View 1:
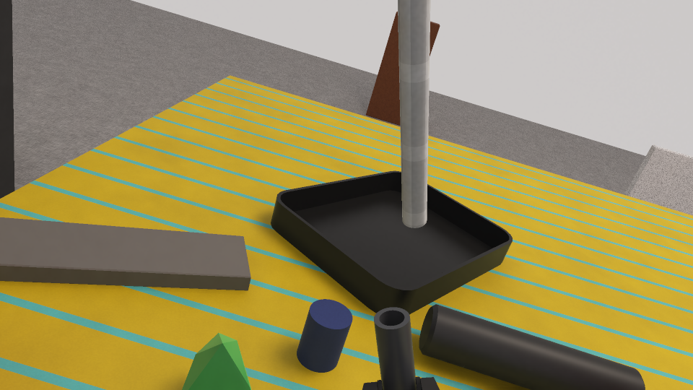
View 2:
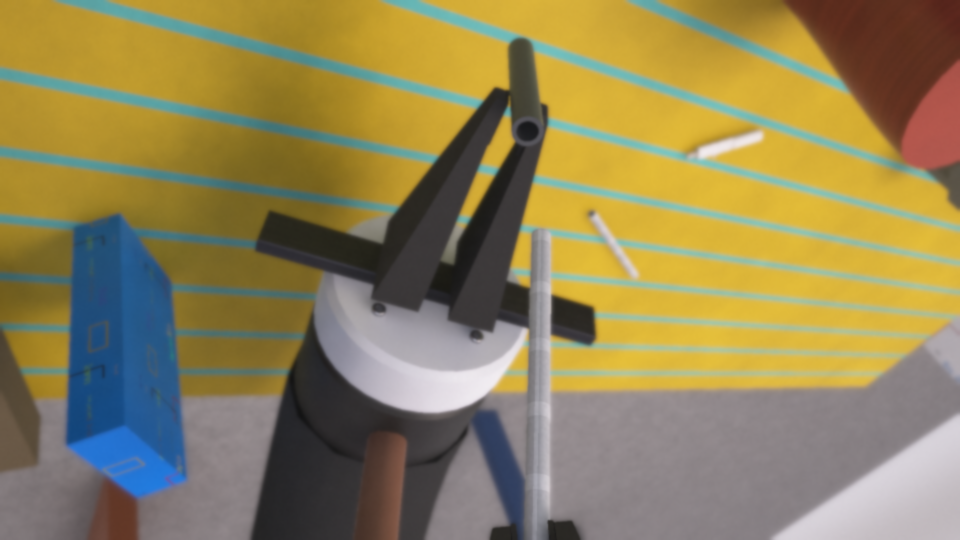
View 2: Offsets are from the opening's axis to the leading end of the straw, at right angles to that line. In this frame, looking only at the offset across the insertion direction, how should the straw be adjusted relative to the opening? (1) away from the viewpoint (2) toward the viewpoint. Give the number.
2

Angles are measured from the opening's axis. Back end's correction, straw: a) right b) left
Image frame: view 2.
a

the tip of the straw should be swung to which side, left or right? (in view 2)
left

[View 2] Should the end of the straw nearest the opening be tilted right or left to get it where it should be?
left

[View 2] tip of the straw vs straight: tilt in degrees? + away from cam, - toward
-14°

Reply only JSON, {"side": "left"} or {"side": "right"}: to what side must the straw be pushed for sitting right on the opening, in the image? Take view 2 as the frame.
{"side": "left"}

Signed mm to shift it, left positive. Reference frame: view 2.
1.0 mm
